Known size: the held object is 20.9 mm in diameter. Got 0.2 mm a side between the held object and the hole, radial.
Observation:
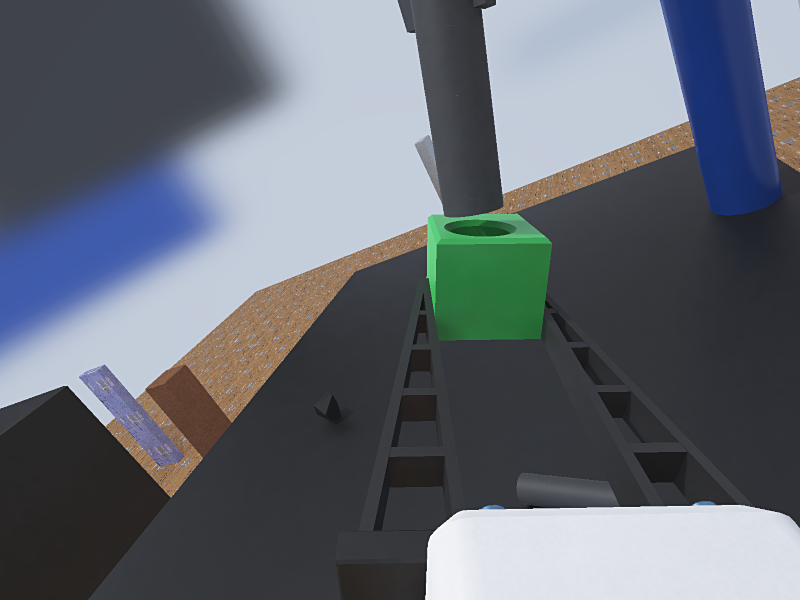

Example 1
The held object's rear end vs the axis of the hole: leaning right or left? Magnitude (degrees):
left, 11°
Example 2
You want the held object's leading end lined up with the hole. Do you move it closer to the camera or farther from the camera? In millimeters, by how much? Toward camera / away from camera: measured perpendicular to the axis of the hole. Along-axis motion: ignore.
closer, 1.3 mm
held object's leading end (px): [473, 210]
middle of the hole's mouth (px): [479, 227]
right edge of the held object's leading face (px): [503, 205]
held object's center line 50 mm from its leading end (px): [452, 53]
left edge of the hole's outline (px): [449, 226]
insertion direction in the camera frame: [0.01, 0.92, 0.38]
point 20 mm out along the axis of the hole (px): [483, 168]
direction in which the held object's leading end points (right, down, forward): [0.19, 0.93, 0.33]
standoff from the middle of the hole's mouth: 5.8 mm
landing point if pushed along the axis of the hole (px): [472, 226]
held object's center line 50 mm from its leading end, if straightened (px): [481, 48]
